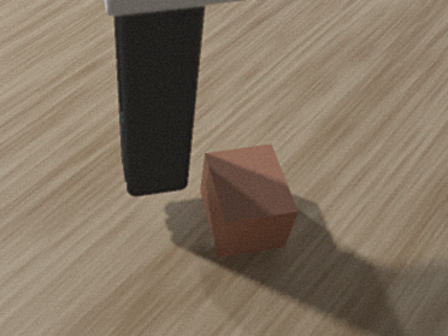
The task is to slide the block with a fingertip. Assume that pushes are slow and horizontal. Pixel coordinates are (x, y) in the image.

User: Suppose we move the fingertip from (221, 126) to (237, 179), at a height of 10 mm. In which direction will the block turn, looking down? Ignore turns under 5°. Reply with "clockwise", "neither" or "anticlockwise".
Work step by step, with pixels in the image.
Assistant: In the image, it goes mostly down.
The center of mass is at (245, 200).
The push's line passes through the center of mass.
Pushing down, through the center of mass, slides it with almost no turn.
Answer: neither
